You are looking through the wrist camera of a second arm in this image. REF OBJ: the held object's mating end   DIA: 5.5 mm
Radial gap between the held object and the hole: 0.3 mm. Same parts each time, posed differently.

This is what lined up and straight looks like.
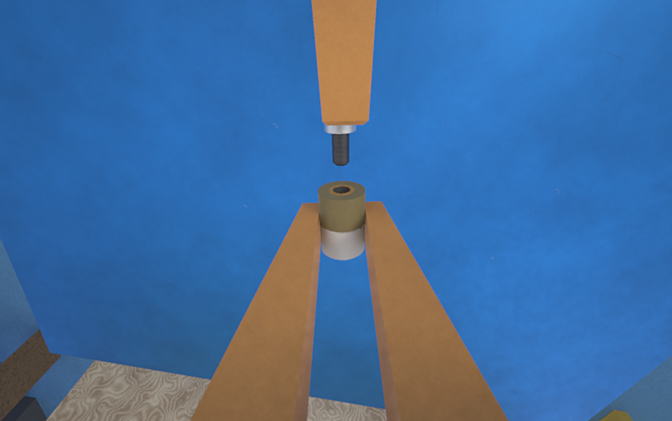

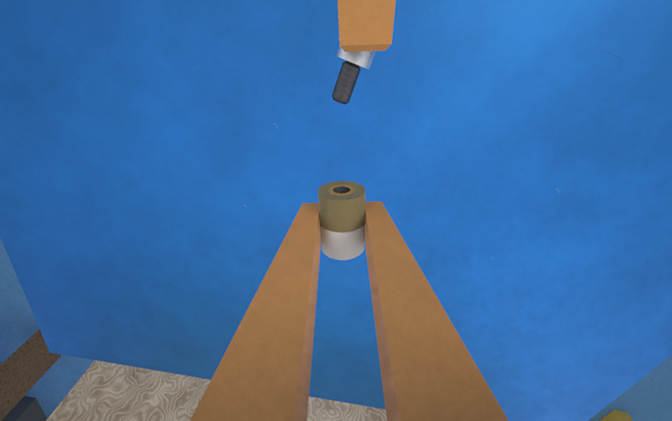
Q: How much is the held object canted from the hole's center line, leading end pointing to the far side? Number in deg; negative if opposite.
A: -1.1
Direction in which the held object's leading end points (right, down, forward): [-0.34, 0.84, 0.43]

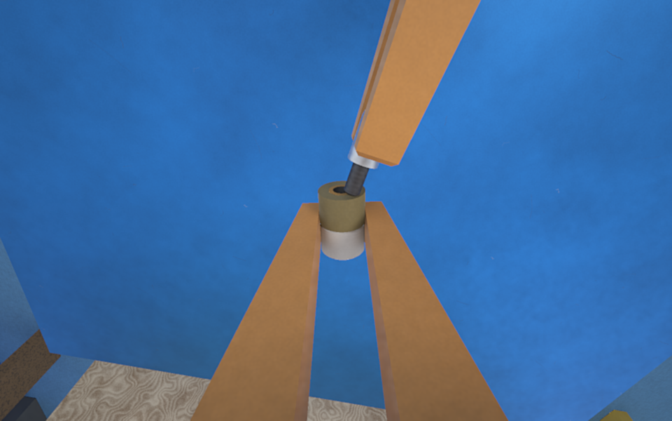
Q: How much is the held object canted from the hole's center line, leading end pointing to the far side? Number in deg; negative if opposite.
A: -4.8
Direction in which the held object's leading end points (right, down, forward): [-0.31, 0.87, 0.39]

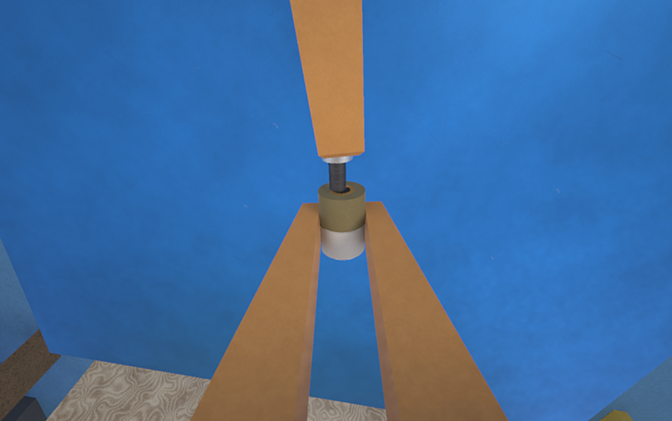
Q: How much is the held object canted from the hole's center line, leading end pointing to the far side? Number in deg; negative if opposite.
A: 0.9
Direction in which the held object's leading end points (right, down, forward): [0.03, 0.87, 0.49]

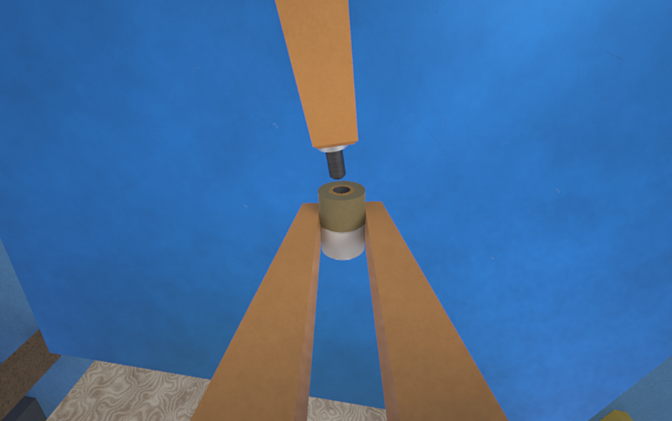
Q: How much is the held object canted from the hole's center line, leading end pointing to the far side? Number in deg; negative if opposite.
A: 6.0
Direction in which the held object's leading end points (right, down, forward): [0.15, 0.82, 0.55]

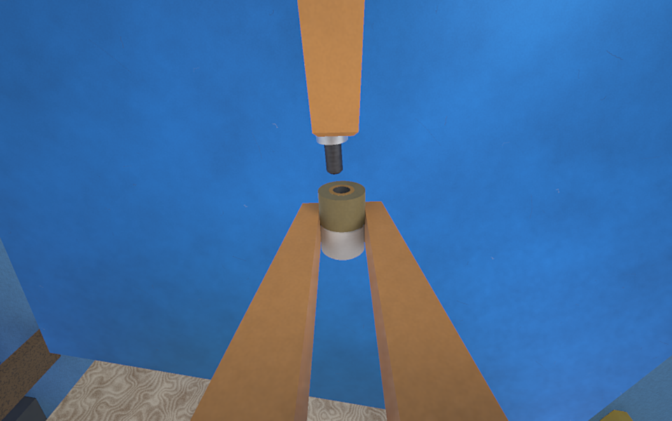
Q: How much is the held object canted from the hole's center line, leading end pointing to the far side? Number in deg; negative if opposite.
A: 3.3
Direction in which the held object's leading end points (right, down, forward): [0.07, 0.85, 0.52]
